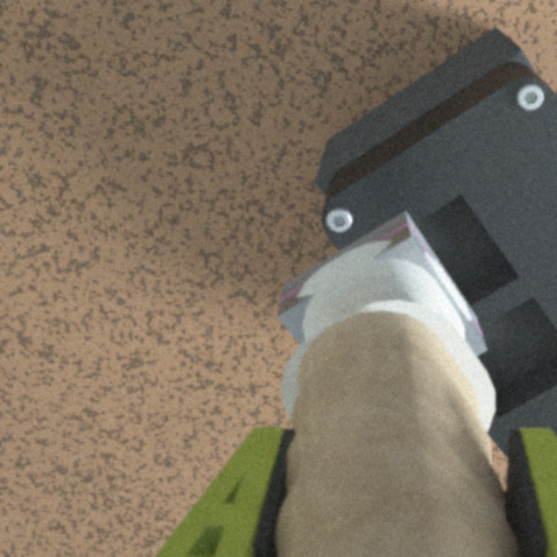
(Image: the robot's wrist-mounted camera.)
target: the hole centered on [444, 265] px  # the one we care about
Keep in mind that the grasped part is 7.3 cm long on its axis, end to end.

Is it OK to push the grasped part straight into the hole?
Not yet. Swing the grasped part's rear end 3.0 deg left, pivoting on its tip. Turn it 2.9 deg counterclockwise, as seen from its rear end. Move the grasped part 15.0 mm right and 11.4 mm to the far side. Then slide it straight in.
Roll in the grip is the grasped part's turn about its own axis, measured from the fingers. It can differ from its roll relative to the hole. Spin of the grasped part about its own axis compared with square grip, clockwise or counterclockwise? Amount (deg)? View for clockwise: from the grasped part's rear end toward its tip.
32.0 deg counterclockwise
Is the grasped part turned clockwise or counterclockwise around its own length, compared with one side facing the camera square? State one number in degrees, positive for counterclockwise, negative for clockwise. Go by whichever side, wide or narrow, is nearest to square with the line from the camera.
+27.7
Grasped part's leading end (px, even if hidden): [382, 296]
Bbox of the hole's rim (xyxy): [367, 194, 519, 331]
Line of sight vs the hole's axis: 29.8 deg
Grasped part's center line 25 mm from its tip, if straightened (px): [381, 376]
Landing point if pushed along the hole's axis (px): [383, 231]
